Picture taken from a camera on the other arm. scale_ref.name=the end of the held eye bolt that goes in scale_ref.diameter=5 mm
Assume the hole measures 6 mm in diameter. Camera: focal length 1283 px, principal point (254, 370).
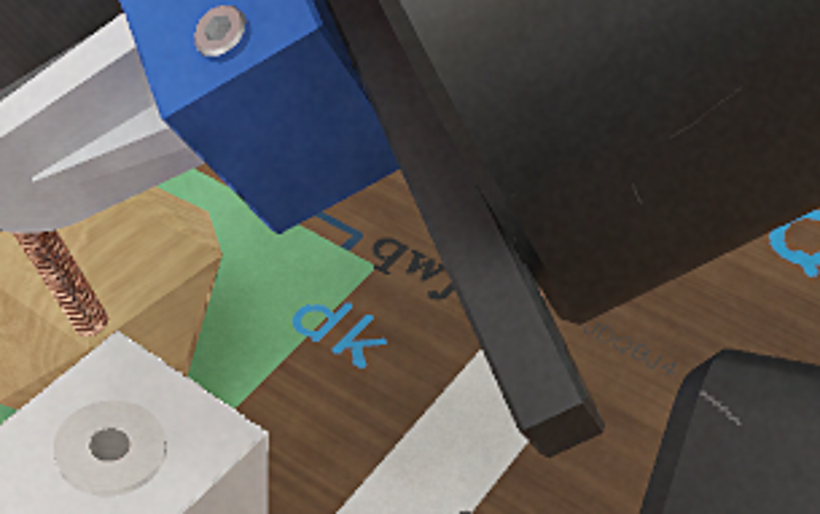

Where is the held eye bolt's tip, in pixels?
(92, 323)
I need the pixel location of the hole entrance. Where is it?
(109, 443)
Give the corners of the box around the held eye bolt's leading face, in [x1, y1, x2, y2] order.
[75, 309, 108, 337]
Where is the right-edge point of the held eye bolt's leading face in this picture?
(108, 317)
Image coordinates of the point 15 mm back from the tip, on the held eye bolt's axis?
(46, 250)
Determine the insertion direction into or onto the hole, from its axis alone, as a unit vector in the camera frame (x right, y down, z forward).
[0.00, 0.64, 0.77]
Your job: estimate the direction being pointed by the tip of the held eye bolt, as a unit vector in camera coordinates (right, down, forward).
[0.29, 0.59, 0.75]
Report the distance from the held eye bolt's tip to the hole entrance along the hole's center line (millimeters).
21.7 mm
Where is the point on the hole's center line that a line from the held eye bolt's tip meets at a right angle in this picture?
(95, 346)
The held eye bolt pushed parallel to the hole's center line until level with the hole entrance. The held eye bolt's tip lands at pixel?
(106, 421)
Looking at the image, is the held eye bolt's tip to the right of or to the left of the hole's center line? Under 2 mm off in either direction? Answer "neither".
neither
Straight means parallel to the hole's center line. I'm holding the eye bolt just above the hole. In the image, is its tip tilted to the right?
Yes
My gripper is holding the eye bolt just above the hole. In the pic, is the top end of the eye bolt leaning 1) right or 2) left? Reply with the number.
2
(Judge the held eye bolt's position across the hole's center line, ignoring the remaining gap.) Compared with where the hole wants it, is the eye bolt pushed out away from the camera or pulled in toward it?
Pushed out
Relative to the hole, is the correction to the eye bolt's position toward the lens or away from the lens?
Toward the lens
